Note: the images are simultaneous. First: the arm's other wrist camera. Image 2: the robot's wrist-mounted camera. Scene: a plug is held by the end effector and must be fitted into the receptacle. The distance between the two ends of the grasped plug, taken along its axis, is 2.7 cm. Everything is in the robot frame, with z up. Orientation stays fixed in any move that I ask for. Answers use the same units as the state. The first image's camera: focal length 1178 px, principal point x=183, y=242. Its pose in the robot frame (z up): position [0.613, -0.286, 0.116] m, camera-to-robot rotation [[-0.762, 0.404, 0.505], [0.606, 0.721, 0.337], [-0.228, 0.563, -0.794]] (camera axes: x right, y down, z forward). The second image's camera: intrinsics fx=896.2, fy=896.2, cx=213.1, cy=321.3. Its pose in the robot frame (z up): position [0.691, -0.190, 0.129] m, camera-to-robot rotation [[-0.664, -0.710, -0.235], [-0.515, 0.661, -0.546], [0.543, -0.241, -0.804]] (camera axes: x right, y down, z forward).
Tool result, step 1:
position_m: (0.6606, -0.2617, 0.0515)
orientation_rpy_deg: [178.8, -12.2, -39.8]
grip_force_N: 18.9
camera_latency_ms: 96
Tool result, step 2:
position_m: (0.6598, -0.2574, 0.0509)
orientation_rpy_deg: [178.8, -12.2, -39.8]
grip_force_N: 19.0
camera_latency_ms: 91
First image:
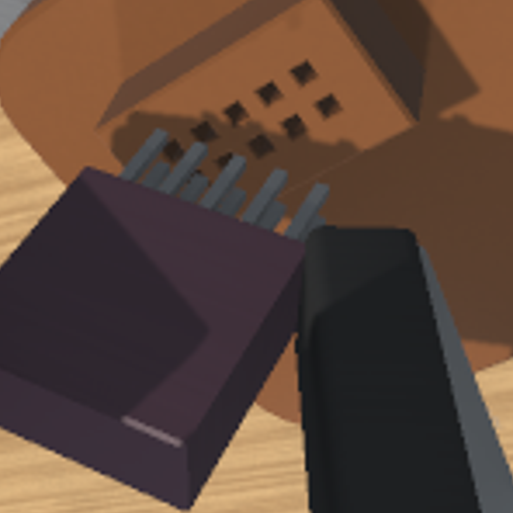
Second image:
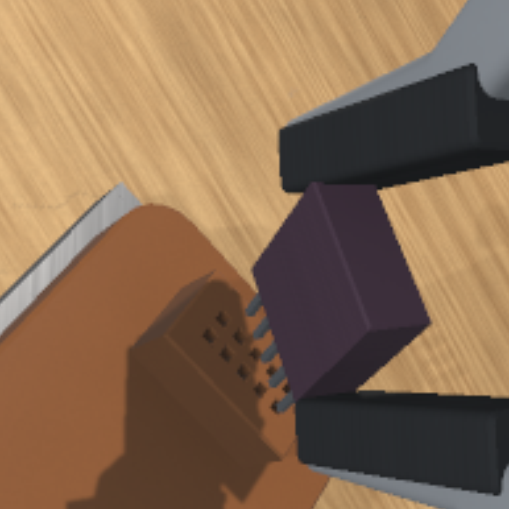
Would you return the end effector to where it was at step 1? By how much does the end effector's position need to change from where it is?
(0.0008, -0.0043, 0.0006)
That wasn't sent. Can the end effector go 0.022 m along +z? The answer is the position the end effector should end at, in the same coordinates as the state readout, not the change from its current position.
(0.6598, -0.2574, 0.0729)
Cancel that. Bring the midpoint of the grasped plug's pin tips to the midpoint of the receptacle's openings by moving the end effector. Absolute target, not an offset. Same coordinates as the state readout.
(0.6598, -0.2583, 0.0444)
